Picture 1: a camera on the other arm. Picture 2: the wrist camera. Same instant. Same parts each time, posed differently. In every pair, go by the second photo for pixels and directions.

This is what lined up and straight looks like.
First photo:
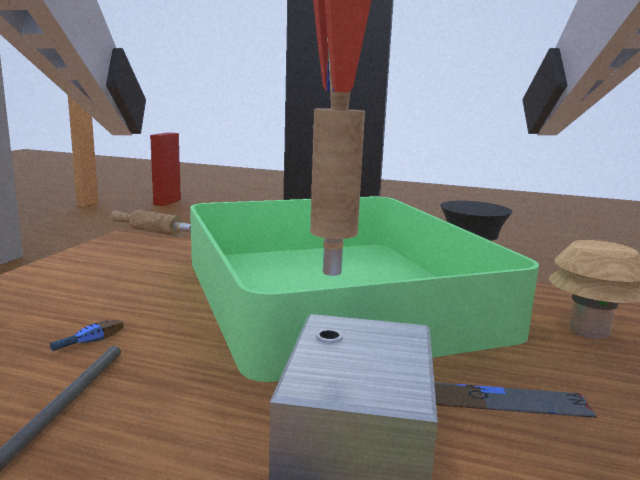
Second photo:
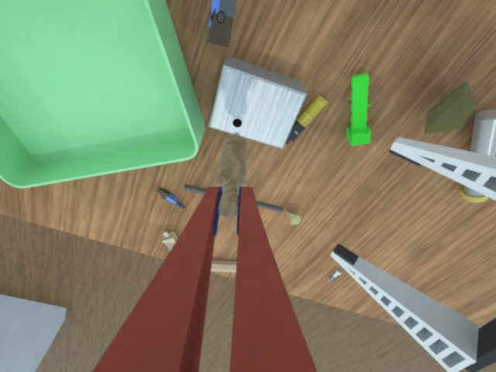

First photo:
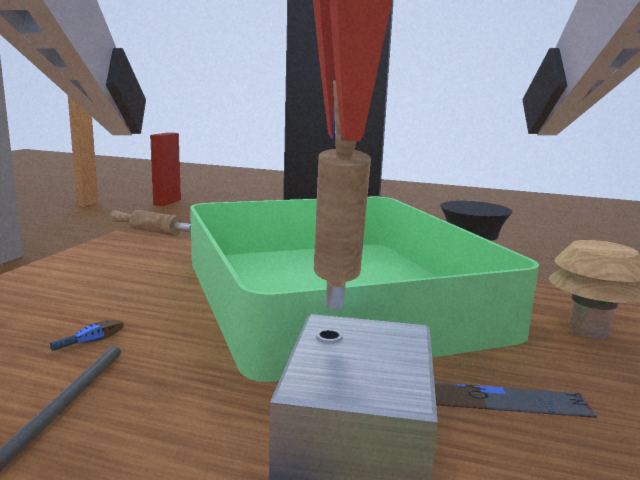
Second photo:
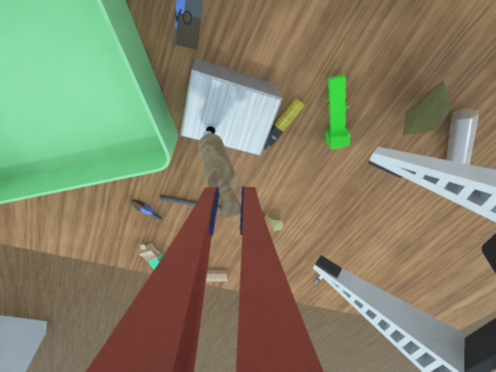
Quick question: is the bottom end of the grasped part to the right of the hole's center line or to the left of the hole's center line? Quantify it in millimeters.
left, 1.9 mm
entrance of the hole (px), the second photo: (210, 130)
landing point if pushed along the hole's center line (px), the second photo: (208, 128)
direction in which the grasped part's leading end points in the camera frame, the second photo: [-0.28, -0.60, 0.75]
